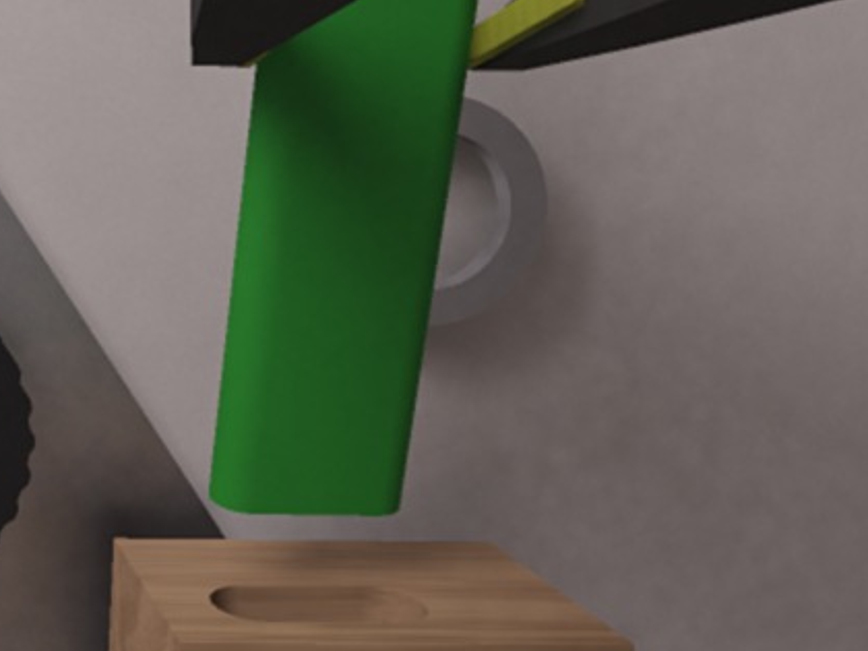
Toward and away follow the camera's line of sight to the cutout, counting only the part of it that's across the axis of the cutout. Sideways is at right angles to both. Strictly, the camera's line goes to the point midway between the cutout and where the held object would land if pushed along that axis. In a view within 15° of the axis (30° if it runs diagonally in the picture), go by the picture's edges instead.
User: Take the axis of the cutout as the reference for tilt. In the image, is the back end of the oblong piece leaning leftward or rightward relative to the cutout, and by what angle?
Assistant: Rightward, 3°
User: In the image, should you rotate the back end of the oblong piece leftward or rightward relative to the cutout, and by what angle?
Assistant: Leftward, 3°
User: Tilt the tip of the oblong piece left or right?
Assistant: Right
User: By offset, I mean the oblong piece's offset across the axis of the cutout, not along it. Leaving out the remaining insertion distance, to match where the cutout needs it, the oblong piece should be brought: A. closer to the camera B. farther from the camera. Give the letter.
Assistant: A
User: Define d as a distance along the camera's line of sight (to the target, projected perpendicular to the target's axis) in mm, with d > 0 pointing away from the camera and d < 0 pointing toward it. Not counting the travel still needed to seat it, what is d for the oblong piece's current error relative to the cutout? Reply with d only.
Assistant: 5.9
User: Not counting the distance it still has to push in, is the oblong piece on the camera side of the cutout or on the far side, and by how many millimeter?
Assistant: On the far side, 5.9 mm.
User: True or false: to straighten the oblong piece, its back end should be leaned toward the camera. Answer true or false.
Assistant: false
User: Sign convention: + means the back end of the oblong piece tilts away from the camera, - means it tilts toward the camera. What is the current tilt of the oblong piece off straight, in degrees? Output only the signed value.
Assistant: -8
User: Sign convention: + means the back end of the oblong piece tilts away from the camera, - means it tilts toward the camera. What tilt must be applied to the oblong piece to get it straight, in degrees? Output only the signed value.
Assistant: +8
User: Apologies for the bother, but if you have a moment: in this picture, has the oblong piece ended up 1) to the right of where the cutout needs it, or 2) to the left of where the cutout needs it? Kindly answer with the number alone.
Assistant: 2
